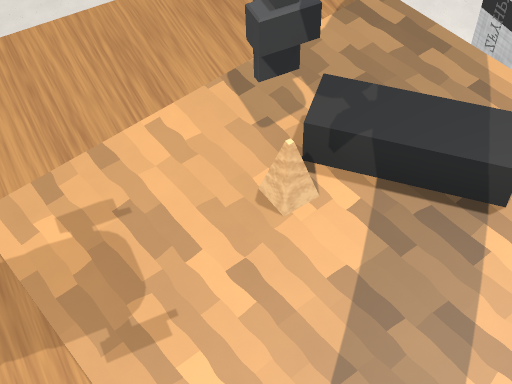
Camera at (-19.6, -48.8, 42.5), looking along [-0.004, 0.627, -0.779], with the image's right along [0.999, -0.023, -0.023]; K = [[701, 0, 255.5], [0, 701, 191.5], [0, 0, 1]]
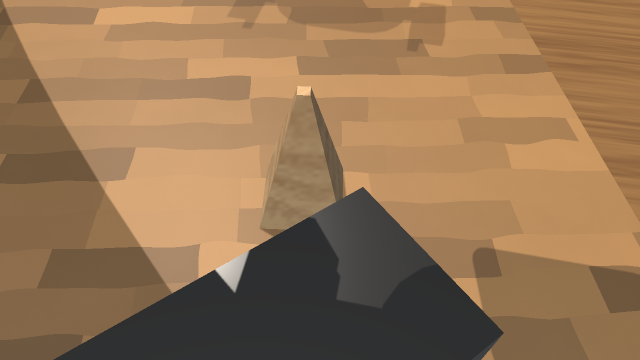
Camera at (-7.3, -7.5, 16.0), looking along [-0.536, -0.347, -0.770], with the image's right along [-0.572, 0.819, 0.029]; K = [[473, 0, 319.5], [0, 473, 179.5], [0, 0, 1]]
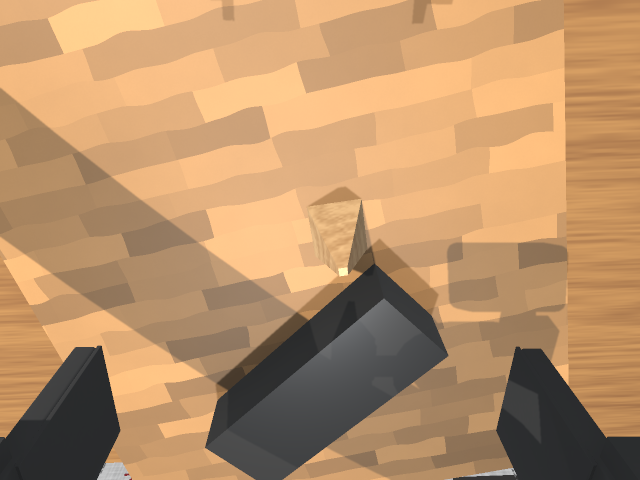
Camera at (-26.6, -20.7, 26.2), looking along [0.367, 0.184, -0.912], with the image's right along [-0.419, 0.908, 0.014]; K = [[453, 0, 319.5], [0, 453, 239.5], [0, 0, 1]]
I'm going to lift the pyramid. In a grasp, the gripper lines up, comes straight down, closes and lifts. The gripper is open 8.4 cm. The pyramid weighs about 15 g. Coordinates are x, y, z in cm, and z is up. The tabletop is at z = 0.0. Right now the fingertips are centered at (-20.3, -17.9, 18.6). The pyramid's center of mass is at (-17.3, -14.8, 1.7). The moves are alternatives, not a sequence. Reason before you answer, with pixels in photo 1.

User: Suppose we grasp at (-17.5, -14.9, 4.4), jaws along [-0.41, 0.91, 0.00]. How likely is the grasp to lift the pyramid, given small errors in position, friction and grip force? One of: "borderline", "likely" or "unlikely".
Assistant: Open fingertips: (261, 119) and (313, 196)
Their height above the table: 4.4 cm
Way in: clear.
The fingers overlap it by 1.4 cm from their tips.
Width at the pads: 1.2 cm
Once gripped, the pads press on it about 15° from head-on.
Weight: about 15 g
Center of mass: (289, 178), 0.0 cm horizontally from the middle of where it's gripped
The pads can hold that.
Answer: likely

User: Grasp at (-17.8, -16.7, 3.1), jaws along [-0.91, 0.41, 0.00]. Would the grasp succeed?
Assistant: Open fingertips: (230, 169) and (337, 203)
Their height above the table: 3.1 cm
Way in: clear.
The fingers overlap it by 1.2 cm from their tips.
They meet a corner or a slope.
That's too steep for friction to hold.
Answer: No
